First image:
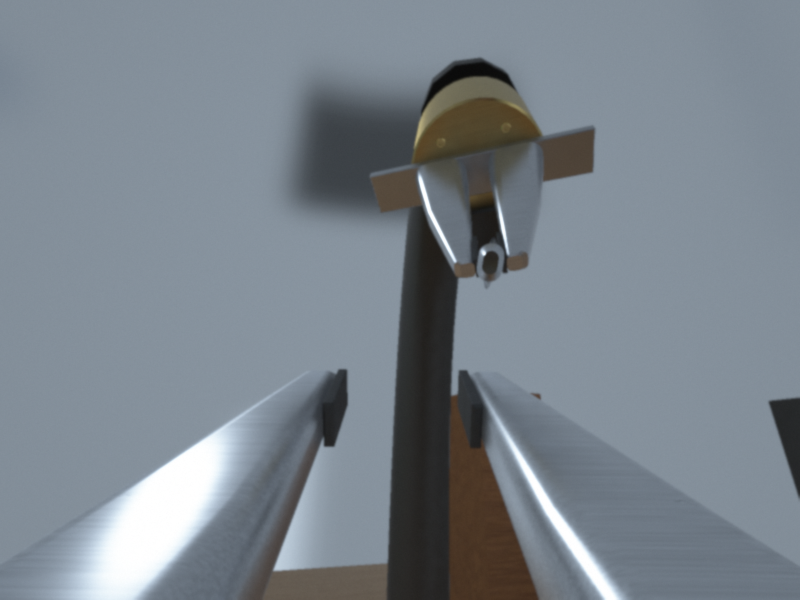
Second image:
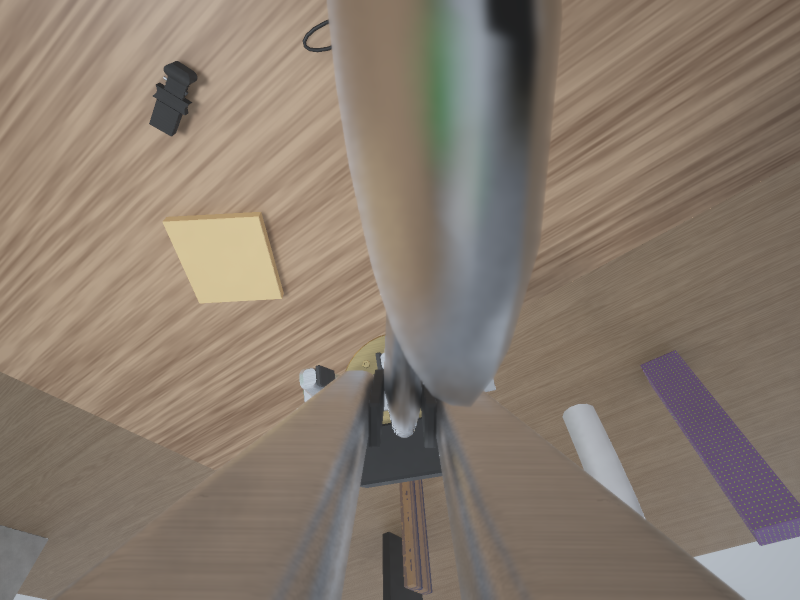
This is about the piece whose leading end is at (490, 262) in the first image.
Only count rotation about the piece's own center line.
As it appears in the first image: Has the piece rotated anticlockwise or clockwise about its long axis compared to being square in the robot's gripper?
Clockwise
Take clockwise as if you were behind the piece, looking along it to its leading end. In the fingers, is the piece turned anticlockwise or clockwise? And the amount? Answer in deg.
Anticlockwise, 16°
